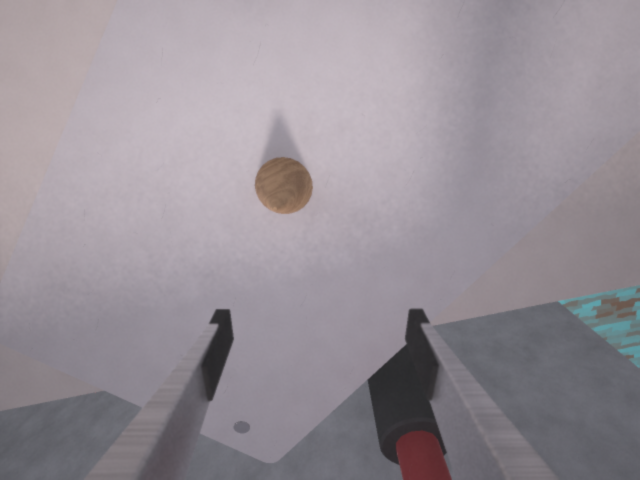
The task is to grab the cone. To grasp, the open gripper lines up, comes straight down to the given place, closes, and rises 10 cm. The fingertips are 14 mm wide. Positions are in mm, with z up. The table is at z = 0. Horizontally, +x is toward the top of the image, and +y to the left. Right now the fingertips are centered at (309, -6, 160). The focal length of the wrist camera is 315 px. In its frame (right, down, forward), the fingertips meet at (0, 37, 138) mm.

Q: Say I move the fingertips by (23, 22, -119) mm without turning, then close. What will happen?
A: It's held firmly, and lifts cleanly.

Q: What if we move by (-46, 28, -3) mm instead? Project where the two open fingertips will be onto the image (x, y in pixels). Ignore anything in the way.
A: (187, 394) and (338, 394)

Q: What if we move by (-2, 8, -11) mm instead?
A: (221, 311) and (382, 311)

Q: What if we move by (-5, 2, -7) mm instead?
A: (232, 322) and (396, 322)

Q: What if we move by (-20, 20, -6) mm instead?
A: (198, 350) and (358, 350)
